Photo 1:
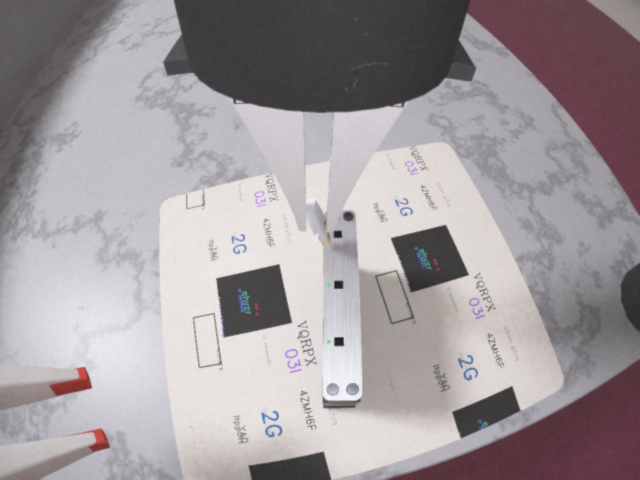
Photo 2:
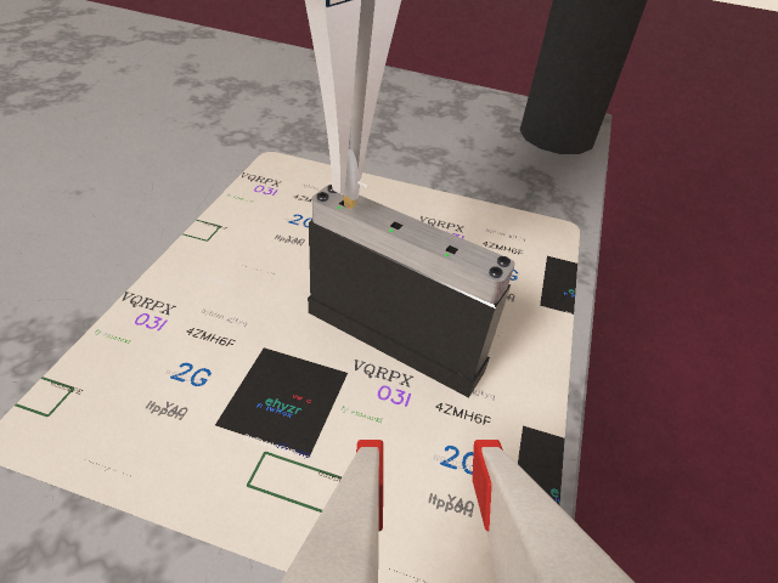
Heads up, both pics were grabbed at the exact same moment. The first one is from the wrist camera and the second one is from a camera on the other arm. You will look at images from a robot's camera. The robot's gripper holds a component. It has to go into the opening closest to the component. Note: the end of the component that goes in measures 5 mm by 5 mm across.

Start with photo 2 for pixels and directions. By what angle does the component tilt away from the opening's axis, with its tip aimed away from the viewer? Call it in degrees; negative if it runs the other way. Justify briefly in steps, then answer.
Tip at [350, 205]
20 mm back along its center line: [347, 176]
If it were straight, that would be at [352, 171]
The difference has a component of 3.8 px toward the viewer
At about 1.09 px/mm, that's 3.8 / 1.09 = 3.5 mm
Its back end leans asin(3.5 / 20) = 10° that way, so its tip points away from the viewer
=> 10
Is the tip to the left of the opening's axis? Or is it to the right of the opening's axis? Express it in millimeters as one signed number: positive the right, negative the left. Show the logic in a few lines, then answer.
Tip at [350, 205], opening at [345, 203]
Gap along the axis ≈ 6.2 mm
Pushed straight in, it lands at [350, 214]
Its miss has a component of 5.7 px to the right
Scale that way ≈ 1.87 px/mm
Offset = 5.7 / 1.87 = 3.0 mm
=> 3.0
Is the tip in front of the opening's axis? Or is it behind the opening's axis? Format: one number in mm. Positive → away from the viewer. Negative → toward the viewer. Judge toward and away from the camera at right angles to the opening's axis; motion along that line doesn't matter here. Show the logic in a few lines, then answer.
Photo 2: tip at [350, 205], opening at [345, 203]
Photo 1: tip at [326, 241], opening at [337, 234]
Let g be the gap along the axis, d the offset away from photo 2's camera, and s the offset to the right in photo 2
s ≈ 3.1 mm
In photo 2 it looks -0.7 mm out along the axis: 0.82 g + 0.57 d = -0.7
In photo 1 it looks -6.5 mm across the axis (right is positive): 0.81 d + 0.58 s = -6.5
Solving: g = 6.3 mm, d = -10.2 mm
=> -10.2
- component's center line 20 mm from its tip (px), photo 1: [317, 222]
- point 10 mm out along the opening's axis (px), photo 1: [338, 225]
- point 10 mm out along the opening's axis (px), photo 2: [345, 187]
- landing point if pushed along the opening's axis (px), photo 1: [326, 246]
